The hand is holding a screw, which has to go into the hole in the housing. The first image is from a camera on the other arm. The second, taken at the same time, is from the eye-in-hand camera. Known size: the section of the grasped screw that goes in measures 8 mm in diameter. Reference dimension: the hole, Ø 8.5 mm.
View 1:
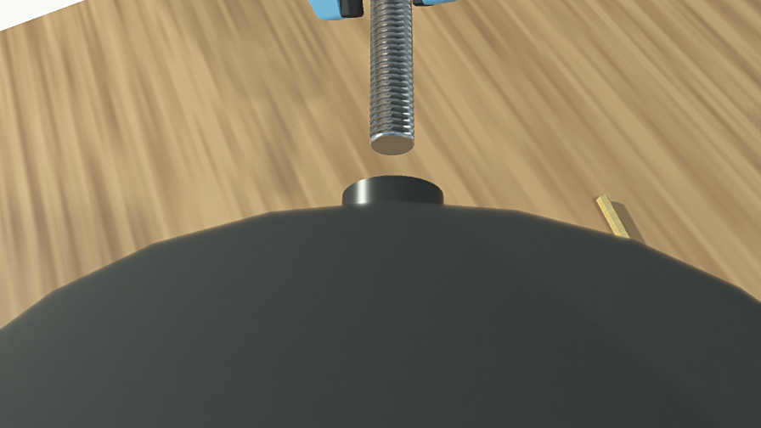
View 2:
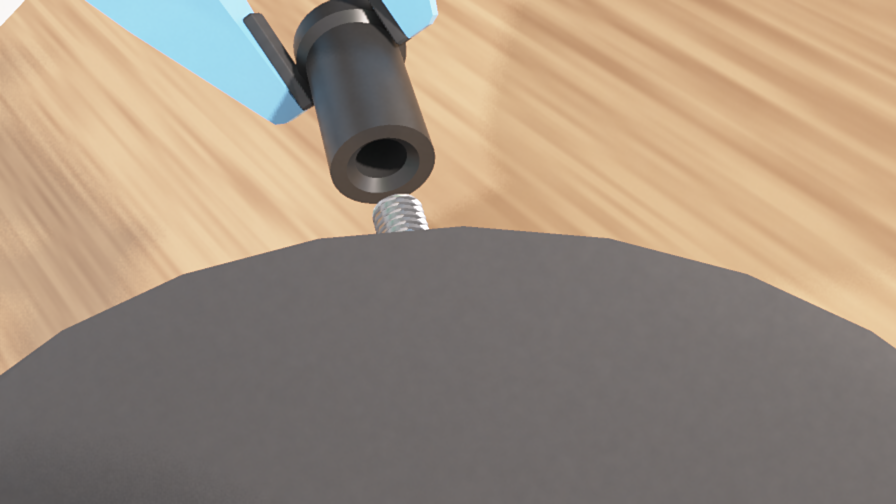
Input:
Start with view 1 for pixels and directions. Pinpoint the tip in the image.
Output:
(392, 145)
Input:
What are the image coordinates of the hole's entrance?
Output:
(392, 198)
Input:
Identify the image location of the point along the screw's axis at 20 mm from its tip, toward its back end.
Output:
(391, 50)
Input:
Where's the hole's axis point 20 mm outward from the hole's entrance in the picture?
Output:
(392, 96)
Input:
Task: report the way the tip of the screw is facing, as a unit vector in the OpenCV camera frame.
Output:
[0.00, 0.91, -0.40]
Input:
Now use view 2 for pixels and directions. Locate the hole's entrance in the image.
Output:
(383, 166)
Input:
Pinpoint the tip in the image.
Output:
(396, 211)
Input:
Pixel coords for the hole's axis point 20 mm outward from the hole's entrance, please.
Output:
(410, 259)
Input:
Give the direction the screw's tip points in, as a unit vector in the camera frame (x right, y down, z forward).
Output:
[-0.24, -0.74, 0.63]
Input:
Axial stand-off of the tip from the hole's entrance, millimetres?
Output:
10.1 mm
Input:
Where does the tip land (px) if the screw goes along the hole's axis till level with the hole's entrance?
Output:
(383, 166)
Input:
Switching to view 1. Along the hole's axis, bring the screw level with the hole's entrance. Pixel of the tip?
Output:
(392, 198)
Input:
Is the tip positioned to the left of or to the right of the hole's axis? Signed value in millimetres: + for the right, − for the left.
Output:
0.0
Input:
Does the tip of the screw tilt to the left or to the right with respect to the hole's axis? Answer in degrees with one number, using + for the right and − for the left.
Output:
0
